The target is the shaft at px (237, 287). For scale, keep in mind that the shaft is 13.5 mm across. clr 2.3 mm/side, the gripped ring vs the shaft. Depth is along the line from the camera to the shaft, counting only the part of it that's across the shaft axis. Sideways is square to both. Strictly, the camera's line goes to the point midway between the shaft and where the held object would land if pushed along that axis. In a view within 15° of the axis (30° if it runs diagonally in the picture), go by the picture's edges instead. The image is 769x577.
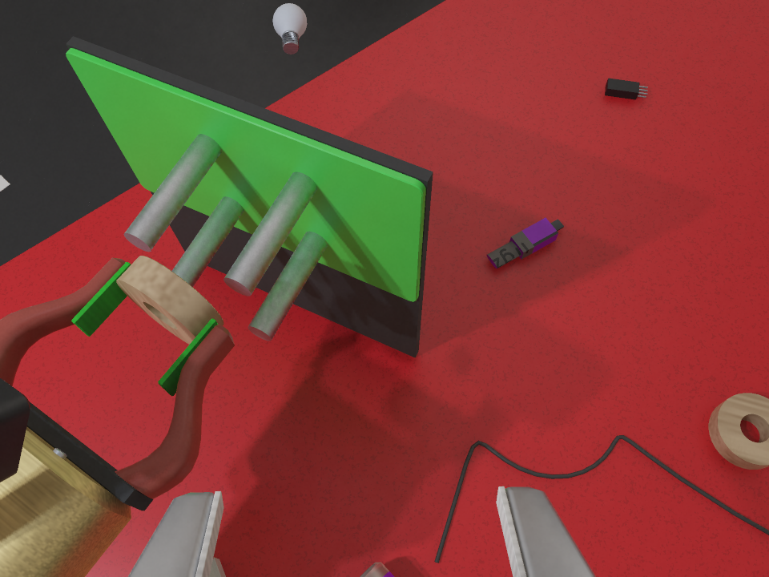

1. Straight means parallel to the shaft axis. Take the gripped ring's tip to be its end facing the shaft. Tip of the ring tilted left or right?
Right
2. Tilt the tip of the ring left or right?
Left
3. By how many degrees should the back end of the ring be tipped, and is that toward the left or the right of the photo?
7°, toward the right.
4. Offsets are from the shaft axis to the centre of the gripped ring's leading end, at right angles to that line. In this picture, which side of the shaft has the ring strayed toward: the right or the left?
It has strayed toward the left.
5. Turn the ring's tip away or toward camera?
away
